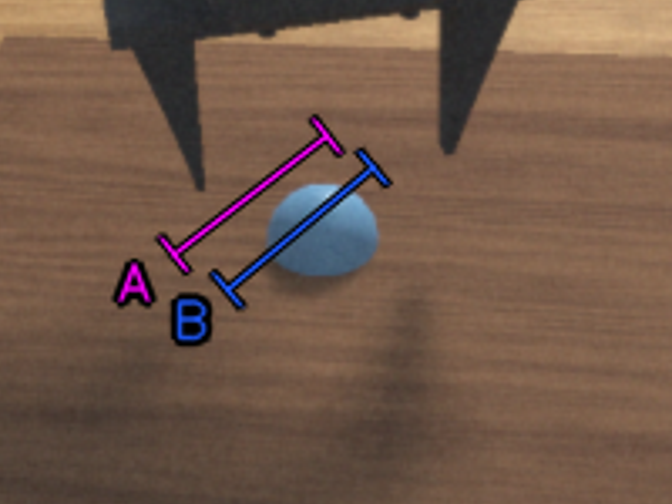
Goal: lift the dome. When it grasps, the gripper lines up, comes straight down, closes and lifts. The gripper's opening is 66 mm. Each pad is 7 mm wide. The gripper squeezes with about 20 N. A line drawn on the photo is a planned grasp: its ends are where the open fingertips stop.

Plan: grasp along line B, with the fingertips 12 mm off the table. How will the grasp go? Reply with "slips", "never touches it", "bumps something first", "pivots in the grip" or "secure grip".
slips
